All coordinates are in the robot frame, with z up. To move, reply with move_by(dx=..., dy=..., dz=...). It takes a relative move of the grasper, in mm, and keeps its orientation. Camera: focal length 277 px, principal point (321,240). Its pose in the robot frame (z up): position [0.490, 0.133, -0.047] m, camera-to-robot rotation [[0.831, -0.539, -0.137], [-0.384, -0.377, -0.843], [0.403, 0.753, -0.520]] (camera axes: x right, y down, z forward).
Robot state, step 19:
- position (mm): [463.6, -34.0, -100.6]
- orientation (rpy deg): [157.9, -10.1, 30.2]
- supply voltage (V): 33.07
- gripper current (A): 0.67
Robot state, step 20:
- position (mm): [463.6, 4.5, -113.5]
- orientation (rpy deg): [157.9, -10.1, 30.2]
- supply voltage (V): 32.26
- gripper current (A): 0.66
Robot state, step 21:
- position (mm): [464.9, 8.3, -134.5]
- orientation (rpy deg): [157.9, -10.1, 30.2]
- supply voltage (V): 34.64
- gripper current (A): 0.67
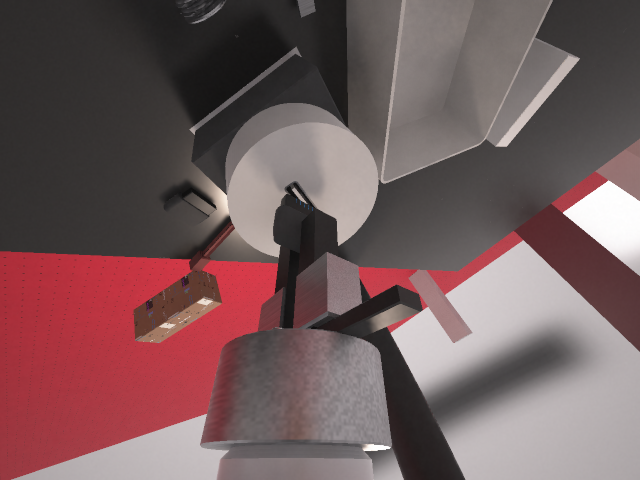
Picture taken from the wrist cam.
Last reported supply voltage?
34.64 V
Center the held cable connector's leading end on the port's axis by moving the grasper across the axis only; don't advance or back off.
move_by(dx=0.0, dy=0.0, dz=0.0)
